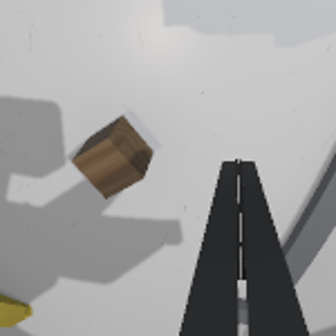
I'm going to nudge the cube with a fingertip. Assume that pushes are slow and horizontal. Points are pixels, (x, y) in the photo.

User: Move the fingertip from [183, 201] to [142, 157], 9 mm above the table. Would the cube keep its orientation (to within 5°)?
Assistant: No.
